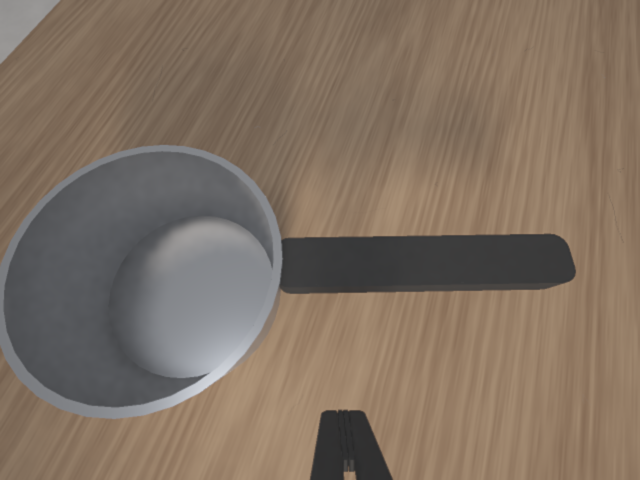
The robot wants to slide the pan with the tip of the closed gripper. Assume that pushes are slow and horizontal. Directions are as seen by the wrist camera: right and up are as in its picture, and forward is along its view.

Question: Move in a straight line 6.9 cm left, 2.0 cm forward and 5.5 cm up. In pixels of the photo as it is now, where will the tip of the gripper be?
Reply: (185, 268)

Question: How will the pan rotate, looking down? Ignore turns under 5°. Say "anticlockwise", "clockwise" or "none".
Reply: none

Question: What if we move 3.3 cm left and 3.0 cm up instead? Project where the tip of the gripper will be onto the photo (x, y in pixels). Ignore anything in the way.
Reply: (256, 337)
